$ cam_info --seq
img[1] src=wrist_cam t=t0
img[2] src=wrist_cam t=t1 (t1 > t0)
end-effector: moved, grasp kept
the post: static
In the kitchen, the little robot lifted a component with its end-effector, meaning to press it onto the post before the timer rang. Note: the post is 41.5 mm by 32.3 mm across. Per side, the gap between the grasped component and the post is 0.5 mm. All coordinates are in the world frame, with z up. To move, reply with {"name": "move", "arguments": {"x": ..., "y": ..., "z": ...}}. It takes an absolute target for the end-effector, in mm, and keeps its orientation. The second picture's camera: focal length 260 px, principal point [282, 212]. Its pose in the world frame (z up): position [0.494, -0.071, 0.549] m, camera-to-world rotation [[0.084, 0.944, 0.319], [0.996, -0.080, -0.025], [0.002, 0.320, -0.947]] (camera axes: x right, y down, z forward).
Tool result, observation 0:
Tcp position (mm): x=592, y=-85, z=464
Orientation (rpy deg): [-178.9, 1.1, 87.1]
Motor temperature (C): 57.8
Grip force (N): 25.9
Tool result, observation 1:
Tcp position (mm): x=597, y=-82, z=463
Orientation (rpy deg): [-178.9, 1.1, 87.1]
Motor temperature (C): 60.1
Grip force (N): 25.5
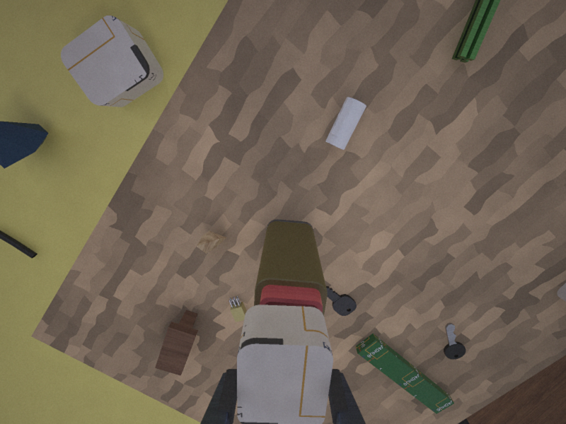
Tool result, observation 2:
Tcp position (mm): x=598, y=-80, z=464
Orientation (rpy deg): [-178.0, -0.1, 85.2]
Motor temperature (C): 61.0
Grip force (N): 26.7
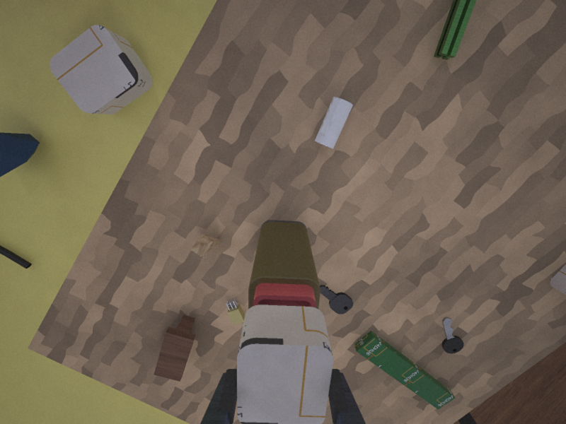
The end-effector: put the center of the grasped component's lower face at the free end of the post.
{"name": "move", "arguments": {"x": 598, "y": -80, "z": 453}}

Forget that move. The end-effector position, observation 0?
x=592, y=-85, z=464
